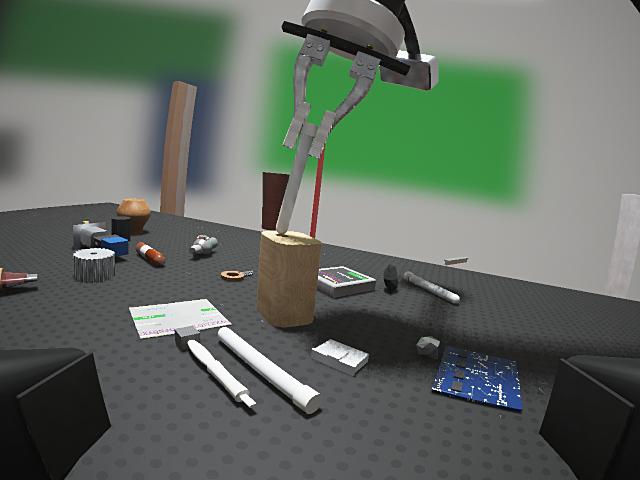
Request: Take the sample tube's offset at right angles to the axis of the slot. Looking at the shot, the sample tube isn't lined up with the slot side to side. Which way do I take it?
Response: Right

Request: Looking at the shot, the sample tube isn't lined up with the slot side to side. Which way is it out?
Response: Left

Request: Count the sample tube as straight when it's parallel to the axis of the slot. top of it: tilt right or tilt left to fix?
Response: left

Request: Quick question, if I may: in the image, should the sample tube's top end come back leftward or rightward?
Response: It should come back 10° leftward.
